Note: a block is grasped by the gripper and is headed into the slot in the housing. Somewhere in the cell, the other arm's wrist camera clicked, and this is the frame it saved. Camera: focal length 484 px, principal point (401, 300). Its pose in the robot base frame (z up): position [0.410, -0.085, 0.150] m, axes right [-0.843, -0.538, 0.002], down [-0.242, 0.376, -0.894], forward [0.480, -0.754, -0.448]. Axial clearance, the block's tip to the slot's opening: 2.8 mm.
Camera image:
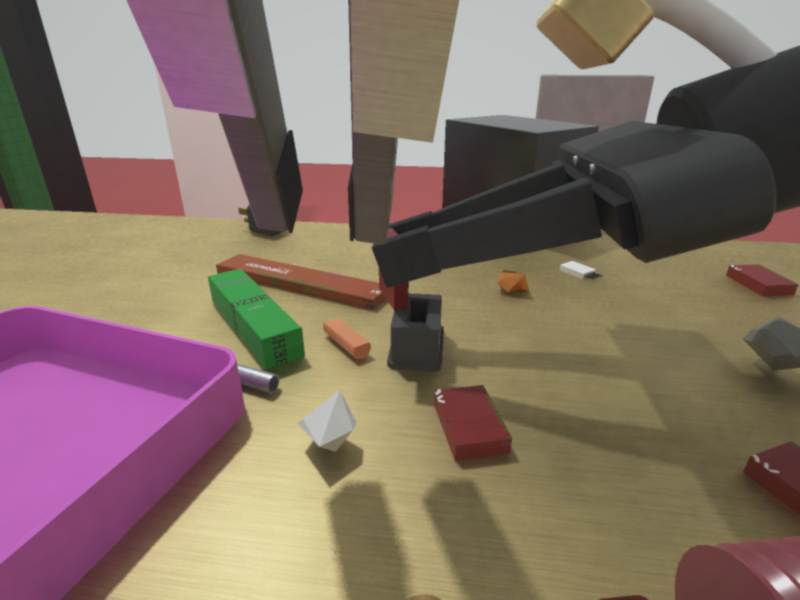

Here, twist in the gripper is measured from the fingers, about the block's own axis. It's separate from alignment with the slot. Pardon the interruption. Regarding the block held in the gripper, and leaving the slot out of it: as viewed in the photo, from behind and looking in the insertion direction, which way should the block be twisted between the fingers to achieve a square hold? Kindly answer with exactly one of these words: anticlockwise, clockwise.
clockwise
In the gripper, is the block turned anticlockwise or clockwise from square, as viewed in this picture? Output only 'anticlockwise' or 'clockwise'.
anticlockwise
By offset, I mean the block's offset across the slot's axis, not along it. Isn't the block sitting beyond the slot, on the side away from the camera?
Yes
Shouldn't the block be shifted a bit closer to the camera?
Yes
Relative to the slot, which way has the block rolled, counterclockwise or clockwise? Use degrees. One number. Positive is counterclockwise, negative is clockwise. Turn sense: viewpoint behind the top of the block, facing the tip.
28
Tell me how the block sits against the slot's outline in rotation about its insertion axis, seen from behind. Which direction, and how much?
Counterclockwise, 28 degrees
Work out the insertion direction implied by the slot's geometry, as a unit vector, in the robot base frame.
[0.00, 0.00, -1.00]
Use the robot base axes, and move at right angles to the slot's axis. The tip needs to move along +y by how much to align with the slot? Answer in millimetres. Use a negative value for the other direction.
1
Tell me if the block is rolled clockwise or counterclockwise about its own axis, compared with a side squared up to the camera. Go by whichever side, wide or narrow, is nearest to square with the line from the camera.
counterclockwise
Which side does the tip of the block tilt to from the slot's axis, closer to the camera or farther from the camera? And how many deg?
farther, 7°
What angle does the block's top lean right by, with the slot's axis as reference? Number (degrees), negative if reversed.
0
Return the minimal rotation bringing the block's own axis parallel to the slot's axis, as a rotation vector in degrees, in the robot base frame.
[6, 4, 0]
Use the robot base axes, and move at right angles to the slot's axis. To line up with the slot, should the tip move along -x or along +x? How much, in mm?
-x, 17 mm
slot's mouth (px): (417, 309)
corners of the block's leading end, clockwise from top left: (379, 288), (392, 285), (408, 307), (394, 310)
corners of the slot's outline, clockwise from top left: (410, 299), (428, 299), (425, 321), (406, 320)
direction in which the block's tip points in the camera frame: [0.00, 0.83, 0.55]
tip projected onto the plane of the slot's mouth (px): (393, 302)
